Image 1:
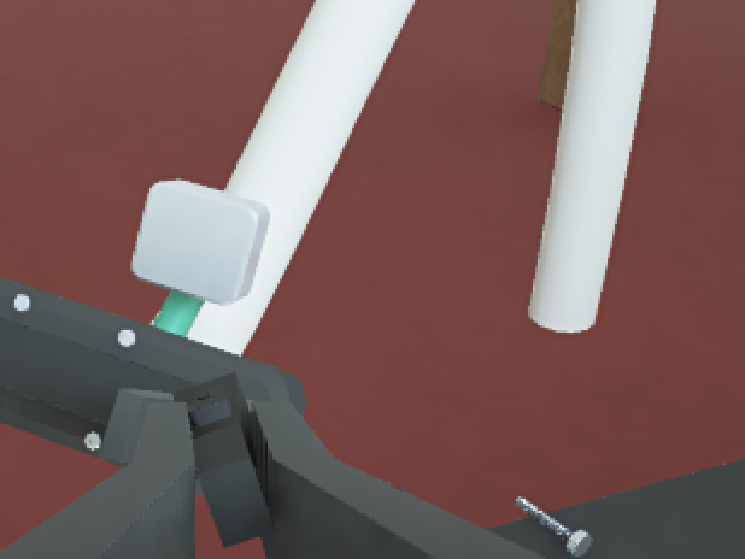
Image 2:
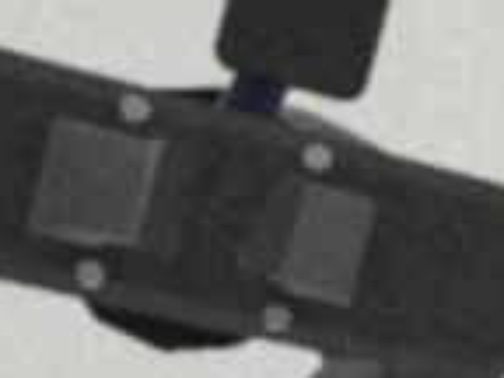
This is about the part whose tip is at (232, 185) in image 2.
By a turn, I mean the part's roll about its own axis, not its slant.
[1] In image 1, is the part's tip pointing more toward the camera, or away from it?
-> Away
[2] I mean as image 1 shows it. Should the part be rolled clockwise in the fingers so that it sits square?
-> Yes
